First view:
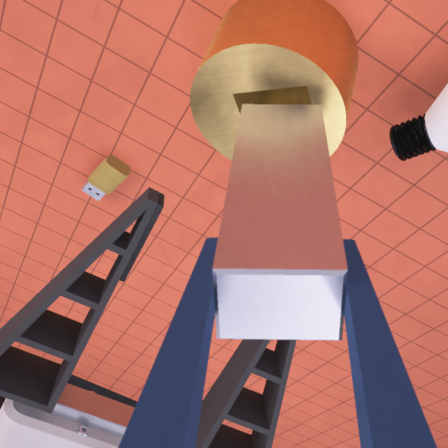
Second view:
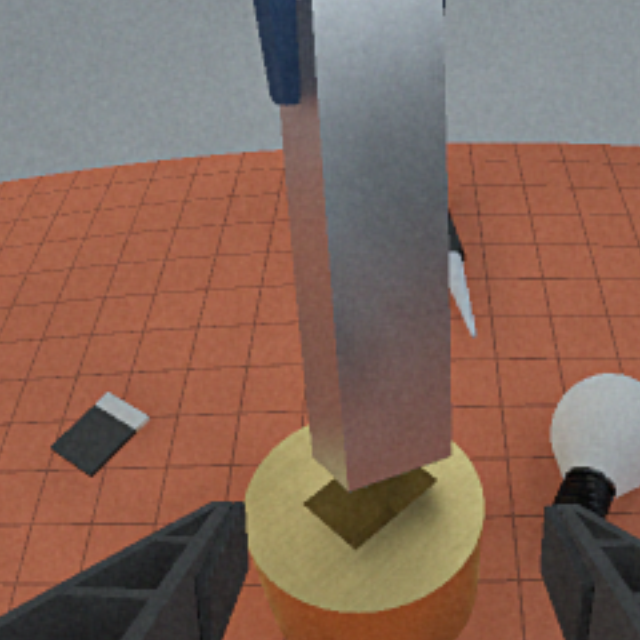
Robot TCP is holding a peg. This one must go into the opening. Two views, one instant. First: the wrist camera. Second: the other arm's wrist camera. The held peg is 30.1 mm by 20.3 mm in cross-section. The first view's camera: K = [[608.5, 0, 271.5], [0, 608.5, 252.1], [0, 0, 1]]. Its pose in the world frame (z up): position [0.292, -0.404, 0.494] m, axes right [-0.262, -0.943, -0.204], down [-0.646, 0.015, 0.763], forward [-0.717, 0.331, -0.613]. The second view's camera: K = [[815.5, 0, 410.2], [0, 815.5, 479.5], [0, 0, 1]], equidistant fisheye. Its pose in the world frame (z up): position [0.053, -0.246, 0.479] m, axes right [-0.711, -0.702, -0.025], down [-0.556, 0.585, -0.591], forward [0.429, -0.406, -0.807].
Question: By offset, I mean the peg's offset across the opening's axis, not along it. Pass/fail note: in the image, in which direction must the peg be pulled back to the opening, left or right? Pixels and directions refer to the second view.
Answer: Left
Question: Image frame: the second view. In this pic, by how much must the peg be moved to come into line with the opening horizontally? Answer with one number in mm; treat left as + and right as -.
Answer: +3.8 mm
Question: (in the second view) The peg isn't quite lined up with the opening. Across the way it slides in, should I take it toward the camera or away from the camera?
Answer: toward
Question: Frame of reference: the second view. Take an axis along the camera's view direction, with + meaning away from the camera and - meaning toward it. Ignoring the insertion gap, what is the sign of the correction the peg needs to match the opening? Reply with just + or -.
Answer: -
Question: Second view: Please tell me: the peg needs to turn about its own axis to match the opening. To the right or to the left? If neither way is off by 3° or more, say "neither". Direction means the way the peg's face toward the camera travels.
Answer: Right
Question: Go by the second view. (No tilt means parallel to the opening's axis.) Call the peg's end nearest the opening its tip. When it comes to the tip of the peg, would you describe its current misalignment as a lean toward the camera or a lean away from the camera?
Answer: Toward
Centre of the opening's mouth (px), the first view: (275, 111)
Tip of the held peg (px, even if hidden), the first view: (281, 129)
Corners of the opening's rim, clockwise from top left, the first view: (232, 93), (306, 85), (318, 129), (247, 135)
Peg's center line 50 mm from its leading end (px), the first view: (280, 185)
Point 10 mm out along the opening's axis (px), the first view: (270, 127)
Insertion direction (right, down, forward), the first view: [0.20, -0.76, 0.61]
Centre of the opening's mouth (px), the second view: (370, 491)
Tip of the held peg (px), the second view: (381, 459)
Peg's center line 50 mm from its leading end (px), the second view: (370, 273)
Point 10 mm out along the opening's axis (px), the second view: (368, 469)
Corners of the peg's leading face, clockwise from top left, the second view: (317, 460), (409, 430), (446, 458), (350, 491)
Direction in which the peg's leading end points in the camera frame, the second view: [0.03, 0.85, 0.53]
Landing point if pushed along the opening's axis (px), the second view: (383, 483)
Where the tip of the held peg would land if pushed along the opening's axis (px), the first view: (286, 112)
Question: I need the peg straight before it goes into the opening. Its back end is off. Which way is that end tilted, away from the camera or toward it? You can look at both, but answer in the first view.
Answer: Toward the camera.
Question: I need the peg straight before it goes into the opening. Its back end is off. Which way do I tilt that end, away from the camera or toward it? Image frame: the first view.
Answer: Away from the camera.
